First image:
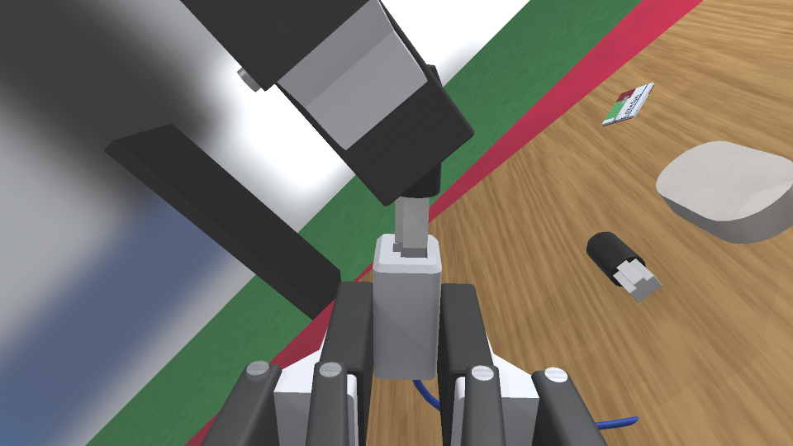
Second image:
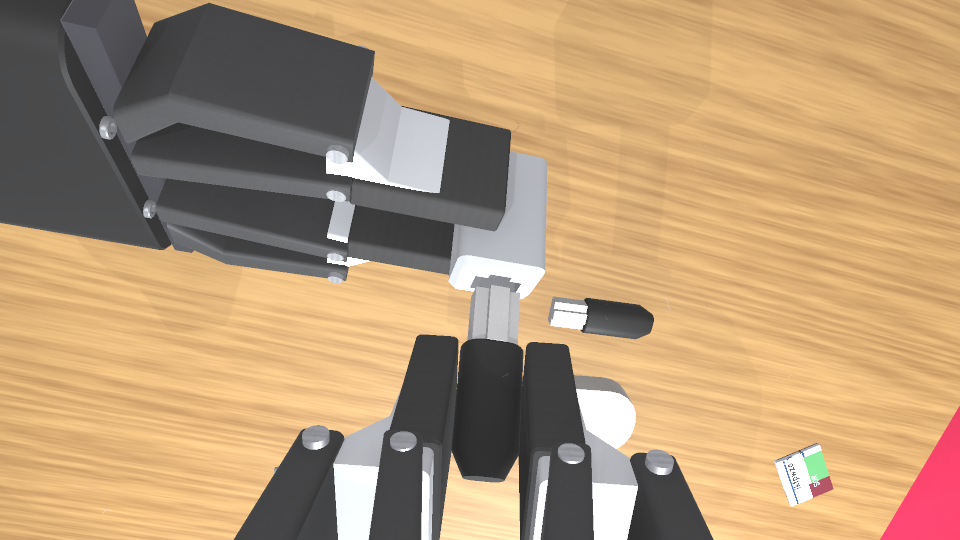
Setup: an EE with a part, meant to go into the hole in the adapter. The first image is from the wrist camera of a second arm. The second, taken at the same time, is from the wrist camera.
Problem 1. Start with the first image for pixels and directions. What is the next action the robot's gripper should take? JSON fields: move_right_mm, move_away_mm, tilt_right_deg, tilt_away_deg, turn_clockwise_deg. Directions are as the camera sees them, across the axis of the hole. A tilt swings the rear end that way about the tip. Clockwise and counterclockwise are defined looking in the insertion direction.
{"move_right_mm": -0.2, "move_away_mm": -0.2, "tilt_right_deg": 0, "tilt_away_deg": 0, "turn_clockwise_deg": 0}

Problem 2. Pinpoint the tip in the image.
(414, 239)

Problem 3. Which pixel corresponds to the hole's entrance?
(413, 247)

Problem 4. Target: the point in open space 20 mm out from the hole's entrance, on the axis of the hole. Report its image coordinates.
(415, 179)

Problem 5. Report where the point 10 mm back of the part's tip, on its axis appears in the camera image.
(415, 206)

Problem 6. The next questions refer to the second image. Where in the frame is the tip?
(495, 294)

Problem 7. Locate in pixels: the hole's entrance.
(495, 285)

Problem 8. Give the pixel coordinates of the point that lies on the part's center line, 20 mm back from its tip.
(490, 367)

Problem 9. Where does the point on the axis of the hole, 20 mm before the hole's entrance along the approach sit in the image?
(490, 357)

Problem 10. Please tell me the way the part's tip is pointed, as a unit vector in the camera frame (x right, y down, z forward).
[0.07, -0.89, 0.46]

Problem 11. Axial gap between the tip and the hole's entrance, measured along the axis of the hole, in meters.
0.0023 m

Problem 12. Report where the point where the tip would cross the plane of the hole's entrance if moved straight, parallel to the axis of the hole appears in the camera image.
(495, 286)

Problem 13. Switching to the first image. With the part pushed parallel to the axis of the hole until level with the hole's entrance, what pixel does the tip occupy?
(414, 247)

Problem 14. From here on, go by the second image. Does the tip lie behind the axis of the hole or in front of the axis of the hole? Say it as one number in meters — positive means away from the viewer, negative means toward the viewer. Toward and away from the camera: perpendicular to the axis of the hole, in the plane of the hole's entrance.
0.0003
